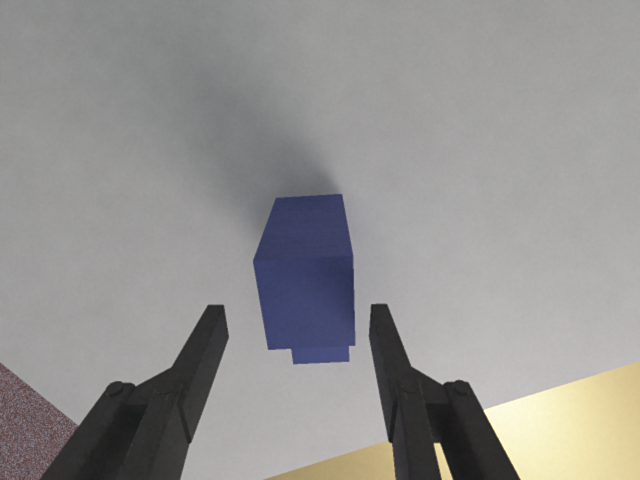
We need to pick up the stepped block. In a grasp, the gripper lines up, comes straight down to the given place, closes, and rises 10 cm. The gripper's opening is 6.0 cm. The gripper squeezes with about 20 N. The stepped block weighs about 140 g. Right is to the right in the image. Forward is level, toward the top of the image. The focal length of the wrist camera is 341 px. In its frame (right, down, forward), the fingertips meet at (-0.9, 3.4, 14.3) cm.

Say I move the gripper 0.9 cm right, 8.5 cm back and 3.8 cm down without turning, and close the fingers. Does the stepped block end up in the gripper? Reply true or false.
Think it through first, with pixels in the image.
Open fingertips: (271, 391) and (367, 390)
Their height above the table: 3.1 cm
Way in: clear.
Between the pads: nothing. They close 1.5 cm short of it.
Answer: false

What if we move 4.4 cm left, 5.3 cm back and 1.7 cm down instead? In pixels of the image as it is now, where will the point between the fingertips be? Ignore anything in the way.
(219, 379)

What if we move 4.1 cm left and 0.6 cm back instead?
(201, 333)

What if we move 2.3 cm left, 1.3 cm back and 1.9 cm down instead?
(253, 316)
